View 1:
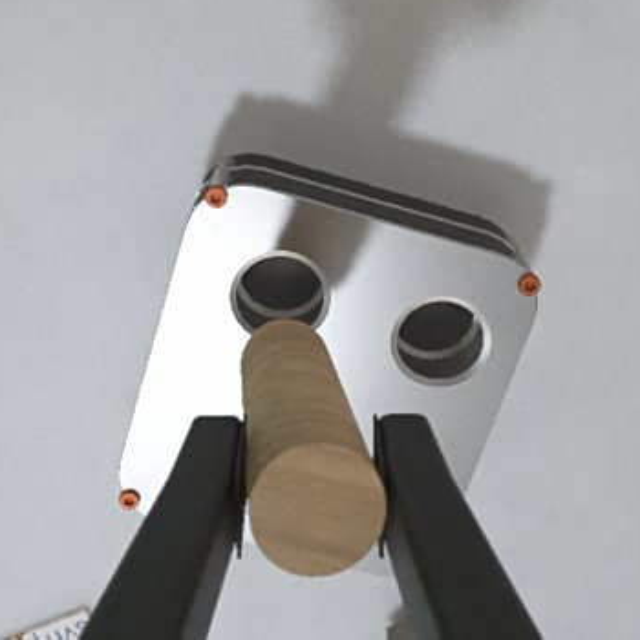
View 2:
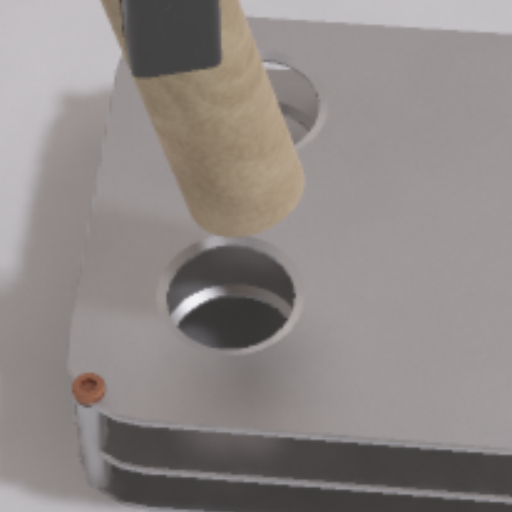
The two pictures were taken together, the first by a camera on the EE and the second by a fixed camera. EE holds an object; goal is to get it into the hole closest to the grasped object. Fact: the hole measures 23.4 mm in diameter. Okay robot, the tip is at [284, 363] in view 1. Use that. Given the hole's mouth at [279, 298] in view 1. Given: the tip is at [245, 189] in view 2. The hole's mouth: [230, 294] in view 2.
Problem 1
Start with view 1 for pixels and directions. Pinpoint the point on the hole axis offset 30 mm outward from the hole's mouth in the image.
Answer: [275, 354]

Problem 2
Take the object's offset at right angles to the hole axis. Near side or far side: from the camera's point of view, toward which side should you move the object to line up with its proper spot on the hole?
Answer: Near side

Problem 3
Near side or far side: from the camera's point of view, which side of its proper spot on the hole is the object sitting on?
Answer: Far side

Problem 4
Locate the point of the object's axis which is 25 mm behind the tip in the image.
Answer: [292, 399]

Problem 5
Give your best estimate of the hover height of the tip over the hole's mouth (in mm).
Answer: 27

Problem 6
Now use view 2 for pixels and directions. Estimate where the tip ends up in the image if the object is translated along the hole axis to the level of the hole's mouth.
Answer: [250, 282]

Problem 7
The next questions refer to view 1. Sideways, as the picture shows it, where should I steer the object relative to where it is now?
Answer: Further left

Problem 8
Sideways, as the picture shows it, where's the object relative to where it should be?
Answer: Too far right

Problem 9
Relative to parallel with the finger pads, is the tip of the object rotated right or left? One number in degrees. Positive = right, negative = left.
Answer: -5

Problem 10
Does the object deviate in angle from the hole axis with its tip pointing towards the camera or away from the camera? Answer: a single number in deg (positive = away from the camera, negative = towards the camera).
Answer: 12

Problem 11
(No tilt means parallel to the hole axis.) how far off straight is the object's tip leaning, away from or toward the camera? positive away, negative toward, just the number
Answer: +12°

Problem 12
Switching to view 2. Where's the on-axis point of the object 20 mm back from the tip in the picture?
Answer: [216, 115]

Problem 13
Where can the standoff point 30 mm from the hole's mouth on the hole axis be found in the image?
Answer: [224, 193]

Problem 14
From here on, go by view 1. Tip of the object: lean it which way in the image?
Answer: Right

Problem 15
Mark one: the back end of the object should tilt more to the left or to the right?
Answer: left

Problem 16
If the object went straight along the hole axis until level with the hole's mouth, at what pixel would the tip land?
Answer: [287, 311]

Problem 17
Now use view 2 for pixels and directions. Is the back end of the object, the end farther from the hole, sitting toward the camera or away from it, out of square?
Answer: Away from it

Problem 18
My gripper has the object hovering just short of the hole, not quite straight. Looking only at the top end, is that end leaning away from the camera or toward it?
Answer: Away from the camera.
